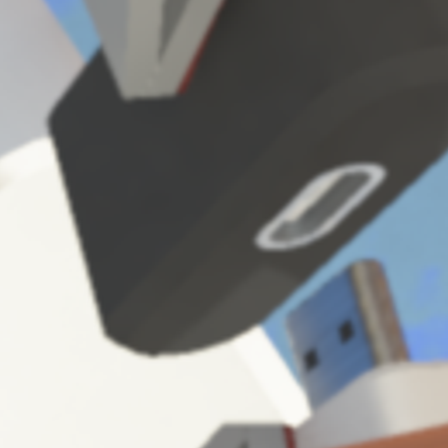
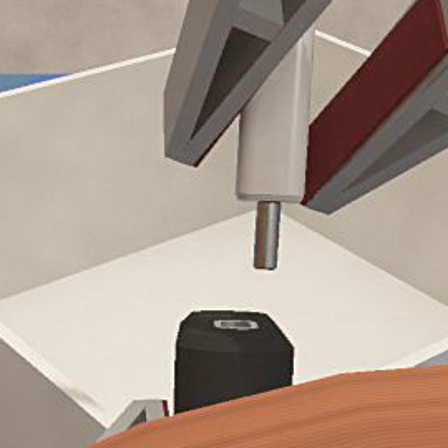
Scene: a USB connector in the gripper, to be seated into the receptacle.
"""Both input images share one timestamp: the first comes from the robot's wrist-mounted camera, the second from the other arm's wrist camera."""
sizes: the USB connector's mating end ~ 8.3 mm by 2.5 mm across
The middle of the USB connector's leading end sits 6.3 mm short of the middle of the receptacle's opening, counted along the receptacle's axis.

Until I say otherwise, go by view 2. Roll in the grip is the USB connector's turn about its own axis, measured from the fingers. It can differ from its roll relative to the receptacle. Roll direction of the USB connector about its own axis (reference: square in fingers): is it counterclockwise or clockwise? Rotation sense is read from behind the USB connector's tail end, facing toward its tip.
Clockwise
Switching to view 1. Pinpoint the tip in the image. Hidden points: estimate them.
(331, 289)
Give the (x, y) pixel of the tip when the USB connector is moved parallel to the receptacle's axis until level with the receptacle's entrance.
(300, 186)
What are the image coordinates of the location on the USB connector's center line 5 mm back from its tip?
(355, 373)
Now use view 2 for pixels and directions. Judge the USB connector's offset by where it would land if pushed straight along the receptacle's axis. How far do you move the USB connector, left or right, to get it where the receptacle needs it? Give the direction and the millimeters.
2.9 mm left
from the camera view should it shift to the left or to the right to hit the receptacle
to the left
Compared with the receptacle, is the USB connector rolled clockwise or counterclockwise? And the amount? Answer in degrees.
4 degrees clockwise
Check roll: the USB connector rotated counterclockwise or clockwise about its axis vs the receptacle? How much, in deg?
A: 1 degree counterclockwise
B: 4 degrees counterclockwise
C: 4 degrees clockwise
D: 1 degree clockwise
C
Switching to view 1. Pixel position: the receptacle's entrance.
(319, 207)
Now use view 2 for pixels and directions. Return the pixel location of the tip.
(265, 268)
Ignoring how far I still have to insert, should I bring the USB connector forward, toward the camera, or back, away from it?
I should bring it back.
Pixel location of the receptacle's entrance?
(235, 324)
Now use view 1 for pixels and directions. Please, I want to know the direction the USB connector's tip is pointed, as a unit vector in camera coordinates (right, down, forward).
[-0.23, -0.92, 0.31]
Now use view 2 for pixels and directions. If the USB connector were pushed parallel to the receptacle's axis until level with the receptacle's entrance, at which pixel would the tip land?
(262, 327)
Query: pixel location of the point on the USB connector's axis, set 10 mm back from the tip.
(271, 172)
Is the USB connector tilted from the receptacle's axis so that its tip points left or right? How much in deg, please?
1 degree left
